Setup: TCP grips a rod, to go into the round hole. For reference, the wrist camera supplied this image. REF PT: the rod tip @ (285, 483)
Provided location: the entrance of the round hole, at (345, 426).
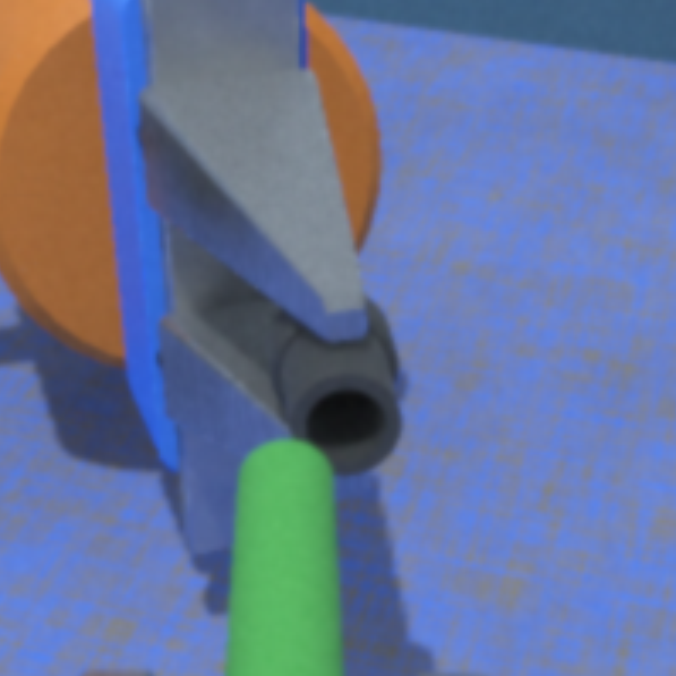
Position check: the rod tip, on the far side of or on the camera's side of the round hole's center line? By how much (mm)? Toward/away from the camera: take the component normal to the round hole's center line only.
9.7 mm to the camera's side
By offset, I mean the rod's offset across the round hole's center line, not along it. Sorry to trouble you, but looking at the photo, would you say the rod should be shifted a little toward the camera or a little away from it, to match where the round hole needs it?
away
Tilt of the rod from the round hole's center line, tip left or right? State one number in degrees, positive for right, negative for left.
3
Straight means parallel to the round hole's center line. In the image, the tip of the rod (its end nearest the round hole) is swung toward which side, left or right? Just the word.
right
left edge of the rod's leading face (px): (238, 489)
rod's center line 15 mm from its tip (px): (285, 568)
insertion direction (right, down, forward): [-0.04, -0.50, 0.87]
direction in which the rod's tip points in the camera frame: [0.02, -0.50, 0.87]
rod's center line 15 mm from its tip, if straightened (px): (295, 568)
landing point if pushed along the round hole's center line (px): (271, 355)
